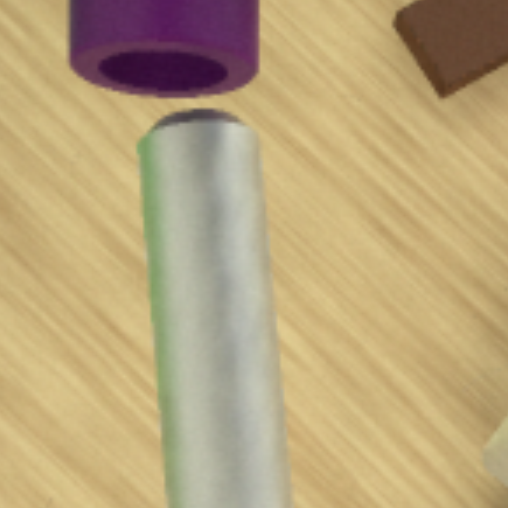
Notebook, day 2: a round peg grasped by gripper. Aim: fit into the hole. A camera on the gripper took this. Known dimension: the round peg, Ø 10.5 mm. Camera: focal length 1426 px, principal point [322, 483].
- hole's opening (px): [163, 71]
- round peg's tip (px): [197, 124]
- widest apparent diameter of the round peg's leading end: 83 px
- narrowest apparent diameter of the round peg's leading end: 30 px
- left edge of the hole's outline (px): [98, 68]
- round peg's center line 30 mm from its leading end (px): [227, 470]
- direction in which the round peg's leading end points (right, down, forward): [-0.09, -0.99, 0.11]
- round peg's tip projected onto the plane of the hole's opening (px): [197, 85]
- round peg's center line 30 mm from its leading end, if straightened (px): [191, 473]
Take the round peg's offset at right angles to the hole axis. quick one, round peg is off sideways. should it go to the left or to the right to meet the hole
to the left
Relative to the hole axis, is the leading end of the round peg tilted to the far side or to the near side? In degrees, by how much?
far side, 5°
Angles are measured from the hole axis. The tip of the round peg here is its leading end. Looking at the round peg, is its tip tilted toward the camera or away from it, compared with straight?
away
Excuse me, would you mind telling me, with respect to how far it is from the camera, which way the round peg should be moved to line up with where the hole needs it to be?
Nearer the camera
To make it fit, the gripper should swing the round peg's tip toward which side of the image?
Right
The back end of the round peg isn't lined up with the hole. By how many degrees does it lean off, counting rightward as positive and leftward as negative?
+6°
